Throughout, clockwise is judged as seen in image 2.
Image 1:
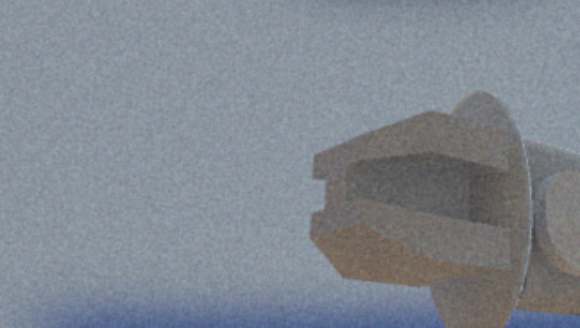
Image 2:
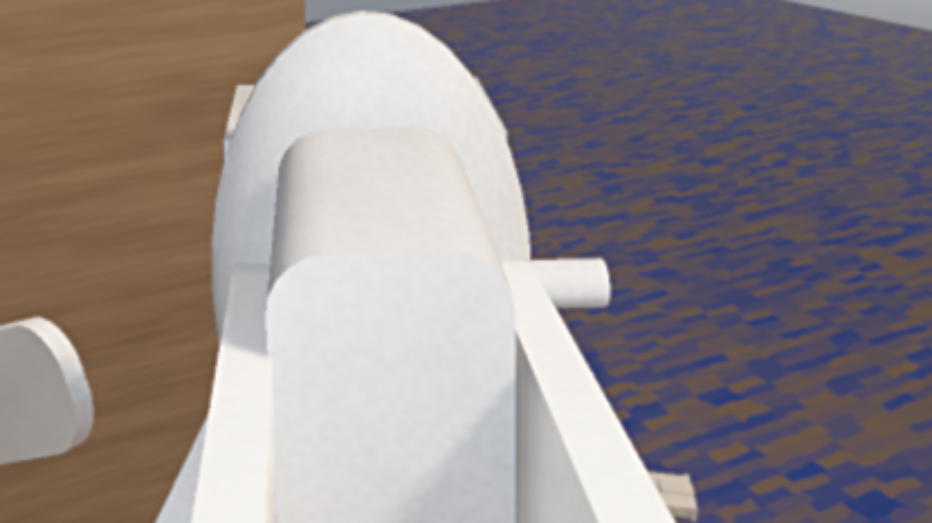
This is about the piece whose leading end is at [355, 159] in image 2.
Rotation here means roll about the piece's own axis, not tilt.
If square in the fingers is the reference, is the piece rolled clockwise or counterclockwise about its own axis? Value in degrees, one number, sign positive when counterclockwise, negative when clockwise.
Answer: +2
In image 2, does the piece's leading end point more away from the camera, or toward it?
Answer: away
